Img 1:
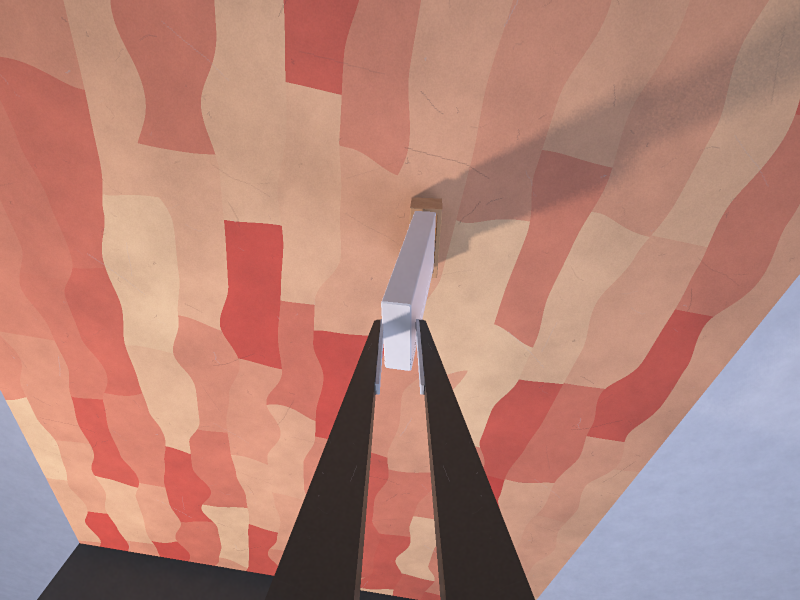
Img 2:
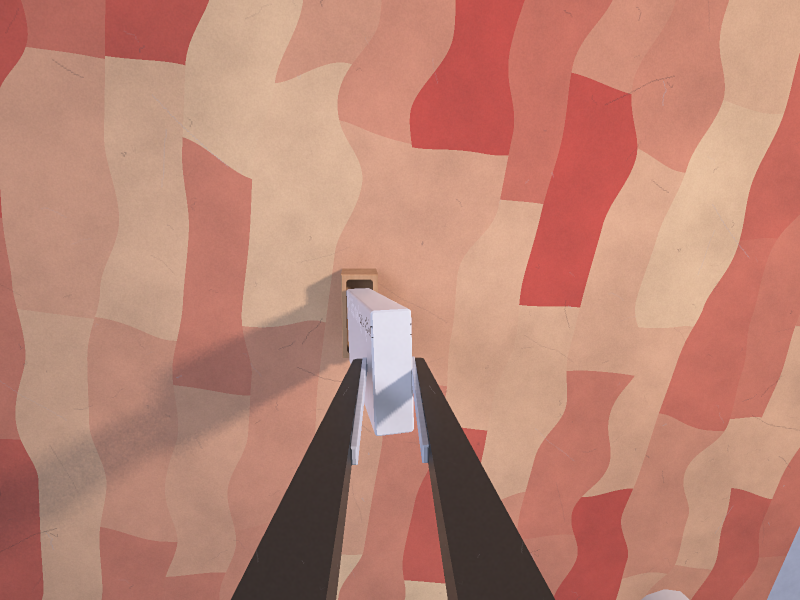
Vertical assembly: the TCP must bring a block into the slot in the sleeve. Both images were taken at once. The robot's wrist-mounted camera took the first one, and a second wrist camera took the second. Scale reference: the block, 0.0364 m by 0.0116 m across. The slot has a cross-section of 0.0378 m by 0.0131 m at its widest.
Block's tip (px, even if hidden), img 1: [424, 241]
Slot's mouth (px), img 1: [424, 244]
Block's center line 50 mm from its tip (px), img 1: [409, 293]
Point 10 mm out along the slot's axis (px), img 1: [423, 251]
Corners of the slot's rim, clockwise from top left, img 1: [414, 212], [437, 213], [433, 274], [411, 273]
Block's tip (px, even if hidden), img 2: [359, 325]
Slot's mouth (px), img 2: [359, 317]
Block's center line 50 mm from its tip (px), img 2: [375, 348]
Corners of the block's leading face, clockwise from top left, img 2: [347, 290], [369, 289], [371, 359], [350, 361]
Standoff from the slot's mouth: 2.8 mm
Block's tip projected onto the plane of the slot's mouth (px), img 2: [359, 323]
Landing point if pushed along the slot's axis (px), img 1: [424, 239]
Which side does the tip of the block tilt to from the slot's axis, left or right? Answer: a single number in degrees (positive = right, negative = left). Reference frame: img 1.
6
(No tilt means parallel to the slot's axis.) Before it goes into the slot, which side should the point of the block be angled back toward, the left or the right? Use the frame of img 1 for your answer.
It should be angled back toward the left.
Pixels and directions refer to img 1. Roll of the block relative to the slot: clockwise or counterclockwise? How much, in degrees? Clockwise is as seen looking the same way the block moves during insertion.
Counterclockwise, 1°
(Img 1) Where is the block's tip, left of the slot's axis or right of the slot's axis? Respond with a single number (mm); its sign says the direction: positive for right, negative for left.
0.1
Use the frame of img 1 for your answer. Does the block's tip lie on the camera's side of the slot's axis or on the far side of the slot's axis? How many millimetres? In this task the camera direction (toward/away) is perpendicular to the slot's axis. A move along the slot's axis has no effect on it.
Camera's side, 3.4 mm
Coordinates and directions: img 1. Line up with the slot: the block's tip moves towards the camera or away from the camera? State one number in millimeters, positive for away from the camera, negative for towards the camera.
3.4
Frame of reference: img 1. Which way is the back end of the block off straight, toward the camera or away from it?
Away from the camera, by 7°.
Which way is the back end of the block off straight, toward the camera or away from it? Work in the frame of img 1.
Away from the camera, by 7°.
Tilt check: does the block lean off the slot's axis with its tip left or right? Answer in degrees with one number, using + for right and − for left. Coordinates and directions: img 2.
-6
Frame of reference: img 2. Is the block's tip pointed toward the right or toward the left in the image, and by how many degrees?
Toward the left, 6°
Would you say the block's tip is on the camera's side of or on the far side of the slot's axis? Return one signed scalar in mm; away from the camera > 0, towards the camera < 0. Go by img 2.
3.4
